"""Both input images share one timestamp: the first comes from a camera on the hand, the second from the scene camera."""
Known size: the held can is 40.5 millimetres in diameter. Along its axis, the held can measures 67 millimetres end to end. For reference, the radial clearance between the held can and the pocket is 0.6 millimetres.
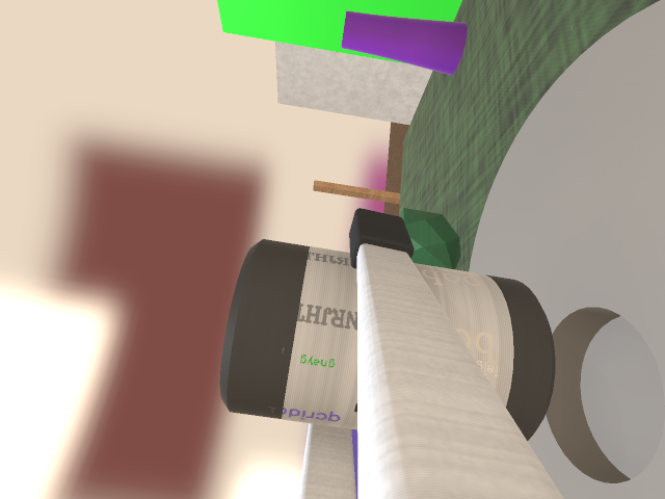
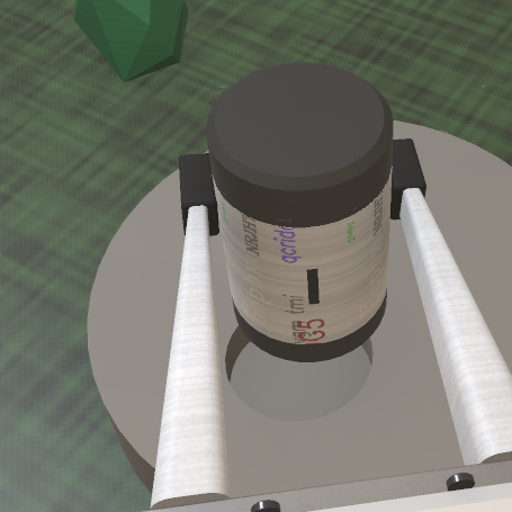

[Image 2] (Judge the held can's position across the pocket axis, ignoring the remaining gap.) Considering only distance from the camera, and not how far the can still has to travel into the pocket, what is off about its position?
It is too far from the camera

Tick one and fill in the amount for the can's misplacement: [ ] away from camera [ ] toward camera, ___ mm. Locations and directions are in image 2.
Away from camera, 1.1 mm

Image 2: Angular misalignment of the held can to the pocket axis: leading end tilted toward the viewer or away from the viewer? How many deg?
0°

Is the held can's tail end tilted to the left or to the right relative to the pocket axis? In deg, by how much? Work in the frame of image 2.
right, 1°

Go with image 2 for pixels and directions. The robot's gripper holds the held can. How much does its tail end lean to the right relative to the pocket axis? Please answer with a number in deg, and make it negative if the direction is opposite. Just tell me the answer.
+1

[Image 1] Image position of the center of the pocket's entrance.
[590, 388]

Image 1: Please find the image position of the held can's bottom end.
[508, 360]

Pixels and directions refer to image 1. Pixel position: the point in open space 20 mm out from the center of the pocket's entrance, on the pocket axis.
[514, 378]

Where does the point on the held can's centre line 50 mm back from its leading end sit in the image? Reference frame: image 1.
[310, 330]

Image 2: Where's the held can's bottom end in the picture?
[310, 301]

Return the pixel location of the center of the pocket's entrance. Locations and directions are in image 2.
[299, 354]

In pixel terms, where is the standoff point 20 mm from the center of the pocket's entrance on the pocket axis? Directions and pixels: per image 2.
[294, 313]

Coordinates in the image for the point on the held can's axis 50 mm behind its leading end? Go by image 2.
[302, 170]

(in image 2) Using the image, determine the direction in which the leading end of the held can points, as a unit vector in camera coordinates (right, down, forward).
[-0.02, 0.69, 0.72]

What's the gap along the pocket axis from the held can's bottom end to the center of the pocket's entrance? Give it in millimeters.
23.0 mm

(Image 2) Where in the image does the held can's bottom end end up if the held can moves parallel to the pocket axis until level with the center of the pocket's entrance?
[314, 349]

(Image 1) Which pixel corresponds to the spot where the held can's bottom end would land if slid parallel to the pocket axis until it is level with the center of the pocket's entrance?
[596, 372]

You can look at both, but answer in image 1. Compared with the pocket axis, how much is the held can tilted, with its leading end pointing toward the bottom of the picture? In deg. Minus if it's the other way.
+1
